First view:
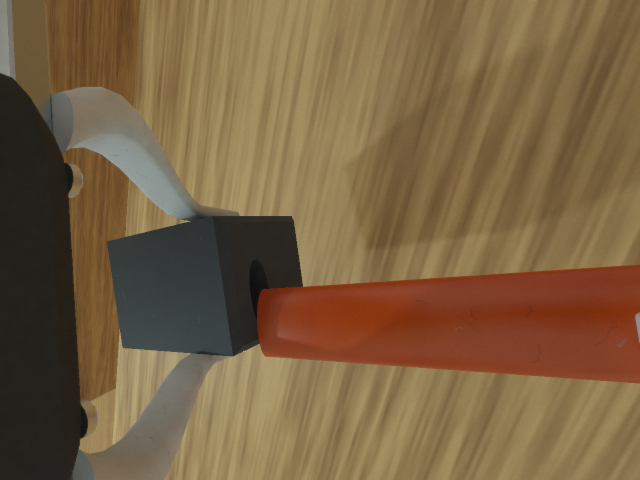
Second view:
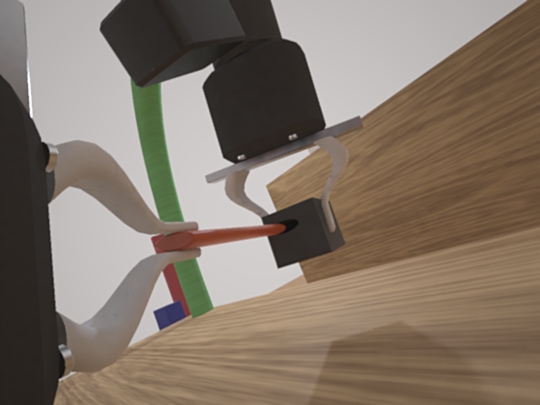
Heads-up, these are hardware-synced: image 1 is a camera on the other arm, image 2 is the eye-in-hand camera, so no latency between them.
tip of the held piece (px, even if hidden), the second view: (272, 229)
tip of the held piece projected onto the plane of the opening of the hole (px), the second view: (272, 229)
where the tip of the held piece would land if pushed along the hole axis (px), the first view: (262, 322)
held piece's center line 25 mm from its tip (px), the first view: (345, 322)
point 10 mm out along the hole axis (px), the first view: (289, 291)

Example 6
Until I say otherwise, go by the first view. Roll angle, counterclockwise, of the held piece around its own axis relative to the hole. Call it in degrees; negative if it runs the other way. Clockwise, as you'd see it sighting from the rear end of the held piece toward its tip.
-8

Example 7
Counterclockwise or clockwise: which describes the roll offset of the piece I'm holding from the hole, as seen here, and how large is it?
Clockwise, 8°.

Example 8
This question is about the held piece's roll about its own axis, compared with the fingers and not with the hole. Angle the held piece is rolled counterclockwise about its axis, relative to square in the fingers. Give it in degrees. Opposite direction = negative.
5

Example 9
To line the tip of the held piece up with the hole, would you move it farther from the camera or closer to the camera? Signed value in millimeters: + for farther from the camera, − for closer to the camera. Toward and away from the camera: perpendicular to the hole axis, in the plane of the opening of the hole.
-1

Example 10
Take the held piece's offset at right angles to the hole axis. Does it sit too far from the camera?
Yes.
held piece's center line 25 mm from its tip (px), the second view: (254, 232)

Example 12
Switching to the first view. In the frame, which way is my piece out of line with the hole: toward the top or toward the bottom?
bottom
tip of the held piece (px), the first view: (263, 322)
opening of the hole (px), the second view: (284, 226)
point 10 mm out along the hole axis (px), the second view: (278, 227)
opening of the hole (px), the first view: (260, 293)
